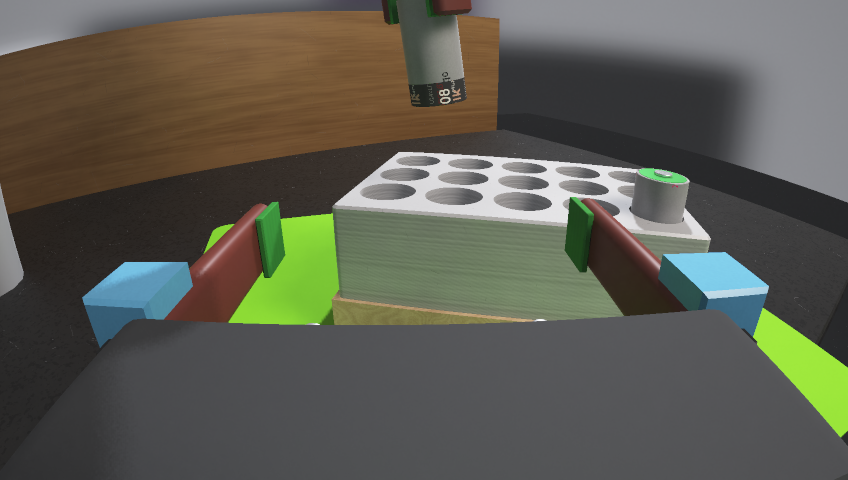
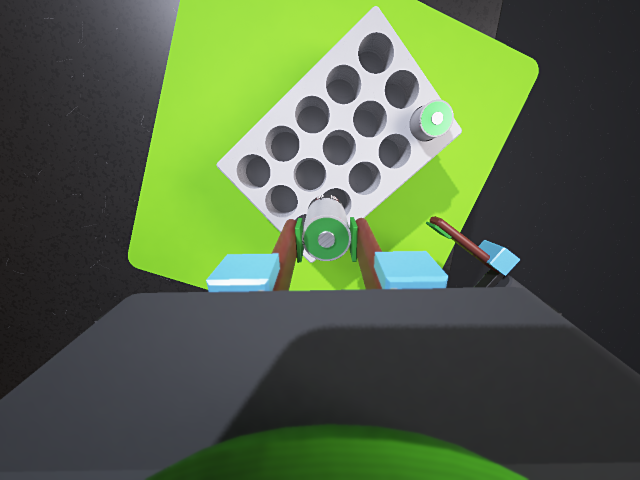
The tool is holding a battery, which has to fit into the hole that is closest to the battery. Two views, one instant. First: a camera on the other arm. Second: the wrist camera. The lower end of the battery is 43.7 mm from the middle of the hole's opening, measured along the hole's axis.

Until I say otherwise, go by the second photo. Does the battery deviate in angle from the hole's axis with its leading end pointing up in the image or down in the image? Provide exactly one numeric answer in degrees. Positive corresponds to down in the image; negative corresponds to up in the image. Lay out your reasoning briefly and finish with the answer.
Leading end at (326, 212)
50 mm back along its center line: (326, 239)
If it were straight, that would be at (331, 226)
The difference has a component of 12.8 px down in the image
At about 1.89 px/mm, that's 12.8 / 1.89 = 6.8 mm
Its back end leans asin(6.8 / 50) = 8° that way, so its leading end points up in the image
So: -8

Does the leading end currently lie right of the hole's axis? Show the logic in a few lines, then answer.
Leading end at (326, 212), hole at (335, 204)
Gap along the axis ≈ 43.7 mm
Pushed straight in, it lands at (323, 205)
Its miss has a component of 12.2 px left
Scale that way ≈ 1.16 px/mm
Offset = 12.2 / 1.16 = 10.5 mm
So: No

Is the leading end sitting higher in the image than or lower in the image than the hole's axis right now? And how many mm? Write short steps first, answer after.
Leading end at (326, 212), hole at (335, 204)
Gap along the axis ≈ 43.7 mm
Pushed straight in, it lands at (323, 205)
Its miss has a component of 1.4 px down in the image
Scale that way ≈ 1.16 px/mm
Offset = 1.4 / 1.16 = 1.2 mm
So: Lower, 1.2 mm

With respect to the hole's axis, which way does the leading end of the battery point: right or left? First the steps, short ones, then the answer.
Leading end at (326, 212)
50 mm back along its center line: (326, 239)
If it were straight, that would be at (331, 226)
The difference has a component of 4.5 px left
At about 1.93 px/mm, that's 4.5 / 1.93 = 2.3 mm
Its back end leans asin(2.3 / 50) = 3° that way, so its leading end points right
So: Right
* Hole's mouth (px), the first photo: (453, 195)
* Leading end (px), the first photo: (439, 101)
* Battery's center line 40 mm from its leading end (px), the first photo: (427, 17)
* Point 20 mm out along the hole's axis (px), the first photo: (454, 154)
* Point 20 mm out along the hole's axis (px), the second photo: (337, 207)
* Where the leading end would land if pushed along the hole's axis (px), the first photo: (438, 190)
